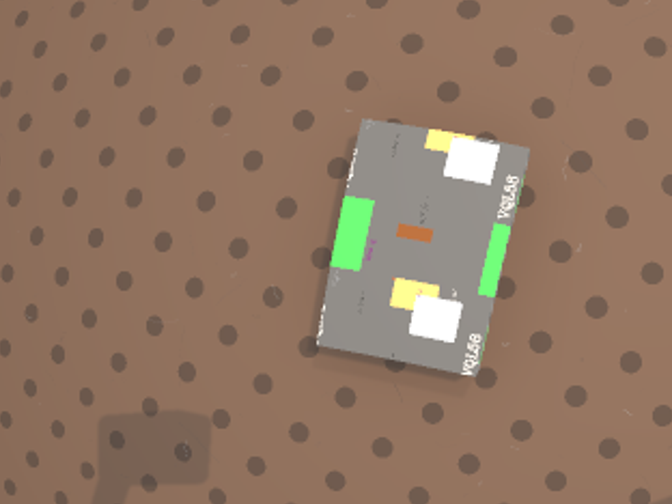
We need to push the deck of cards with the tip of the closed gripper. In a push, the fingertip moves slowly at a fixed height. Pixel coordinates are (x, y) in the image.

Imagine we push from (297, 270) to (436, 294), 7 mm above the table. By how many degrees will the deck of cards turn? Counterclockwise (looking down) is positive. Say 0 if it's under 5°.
37
